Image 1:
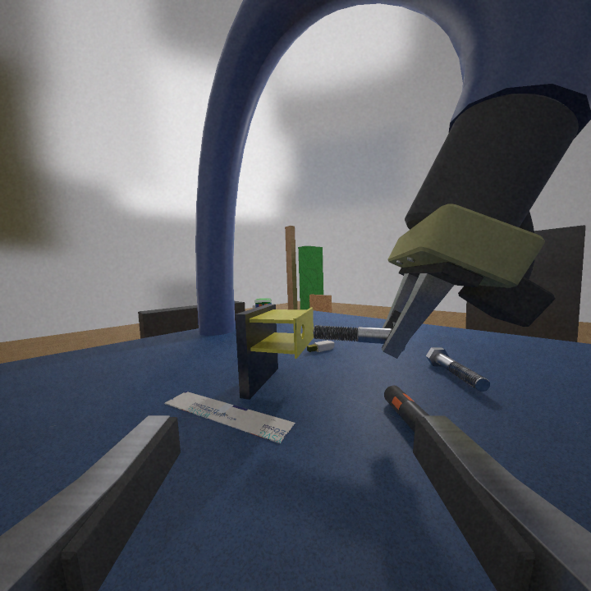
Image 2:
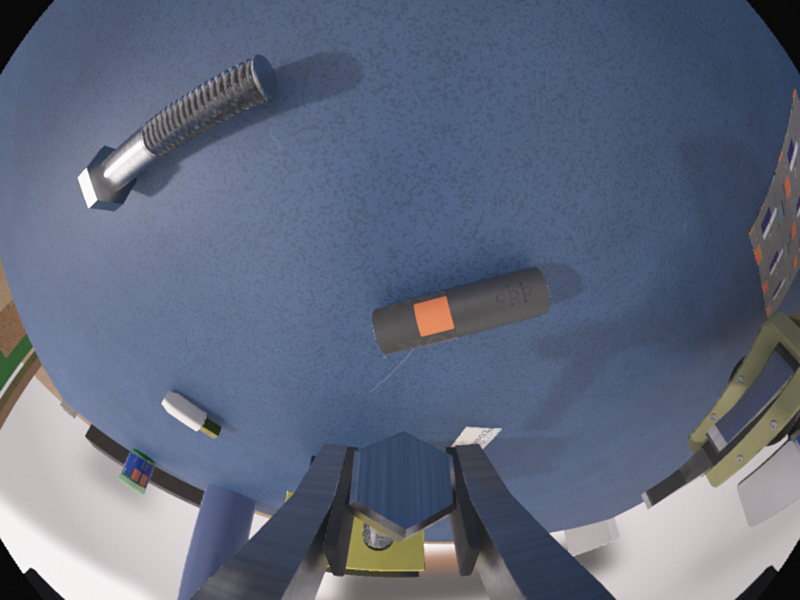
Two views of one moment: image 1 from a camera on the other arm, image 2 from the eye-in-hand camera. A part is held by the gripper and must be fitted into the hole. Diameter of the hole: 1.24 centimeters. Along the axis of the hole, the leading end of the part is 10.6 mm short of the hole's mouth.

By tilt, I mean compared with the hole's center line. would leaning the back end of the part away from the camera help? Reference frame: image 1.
yes
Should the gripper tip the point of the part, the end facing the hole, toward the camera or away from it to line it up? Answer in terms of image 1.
Toward the camera
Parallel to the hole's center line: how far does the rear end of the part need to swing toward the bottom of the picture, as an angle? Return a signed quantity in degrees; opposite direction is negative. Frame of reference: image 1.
-1
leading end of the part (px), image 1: (314, 332)
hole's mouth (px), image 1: (302, 331)
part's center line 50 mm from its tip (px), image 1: (378, 335)
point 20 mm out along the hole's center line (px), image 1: (326, 332)
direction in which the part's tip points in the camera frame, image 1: [-0.93, 0.00, 0.36]
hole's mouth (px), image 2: (378, 537)
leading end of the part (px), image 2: (378, 533)
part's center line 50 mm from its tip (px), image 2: (393, 503)
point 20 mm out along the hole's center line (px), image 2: (378, 530)
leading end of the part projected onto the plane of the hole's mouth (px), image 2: (378, 537)
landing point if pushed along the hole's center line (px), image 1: (302, 331)
